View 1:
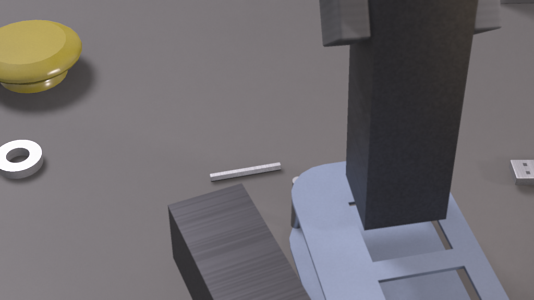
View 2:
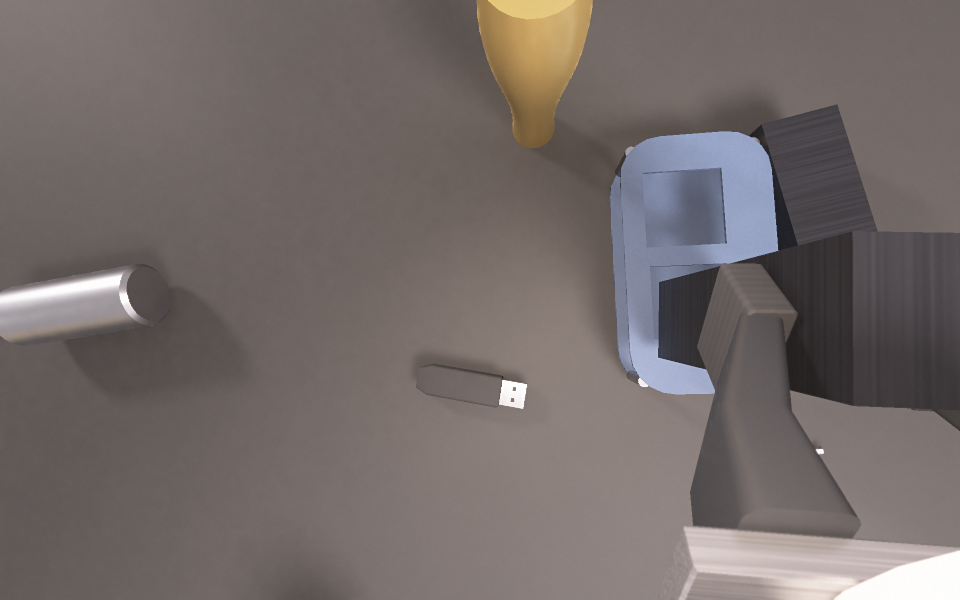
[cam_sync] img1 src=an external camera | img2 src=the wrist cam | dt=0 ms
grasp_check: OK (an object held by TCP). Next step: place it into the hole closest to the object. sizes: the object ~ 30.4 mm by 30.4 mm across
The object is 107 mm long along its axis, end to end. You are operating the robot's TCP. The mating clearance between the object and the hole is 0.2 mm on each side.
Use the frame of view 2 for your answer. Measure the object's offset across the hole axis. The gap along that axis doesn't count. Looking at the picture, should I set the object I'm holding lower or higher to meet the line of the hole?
higher

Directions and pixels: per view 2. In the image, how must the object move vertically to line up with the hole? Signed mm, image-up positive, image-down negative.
+8.2 mm

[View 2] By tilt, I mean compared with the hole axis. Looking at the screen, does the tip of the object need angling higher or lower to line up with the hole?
Lower

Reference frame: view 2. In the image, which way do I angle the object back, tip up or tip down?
Tip down

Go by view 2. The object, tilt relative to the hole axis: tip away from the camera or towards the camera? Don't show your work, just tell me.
Towards

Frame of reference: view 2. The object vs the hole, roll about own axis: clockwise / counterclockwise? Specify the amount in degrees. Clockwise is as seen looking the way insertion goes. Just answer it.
4 degrees clockwise

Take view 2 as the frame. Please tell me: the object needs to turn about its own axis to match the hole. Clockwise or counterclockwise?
Counterclockwise
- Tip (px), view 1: (394, 196)
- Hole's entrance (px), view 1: (399, 224)
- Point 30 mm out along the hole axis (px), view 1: (409, 166)
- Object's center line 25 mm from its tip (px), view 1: (398, 145)
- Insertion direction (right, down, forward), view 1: [-0.01, 0.75, 0.67]
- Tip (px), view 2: (697, 320)
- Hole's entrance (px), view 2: (690, 301)
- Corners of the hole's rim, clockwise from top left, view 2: (649, 266), (726, 263), (731, 337), (654, 339)
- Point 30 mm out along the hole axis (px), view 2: (718, 296)
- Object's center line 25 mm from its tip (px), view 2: (726, 320)
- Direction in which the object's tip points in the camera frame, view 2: [0.07, 0.05, 1.00]
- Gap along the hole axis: 7.2 mm
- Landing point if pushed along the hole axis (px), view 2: (691, 321)
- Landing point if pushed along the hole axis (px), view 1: (392, 209)

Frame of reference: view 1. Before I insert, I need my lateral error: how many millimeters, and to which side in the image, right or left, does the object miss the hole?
3.6 mm, left

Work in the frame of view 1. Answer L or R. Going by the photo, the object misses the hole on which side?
L
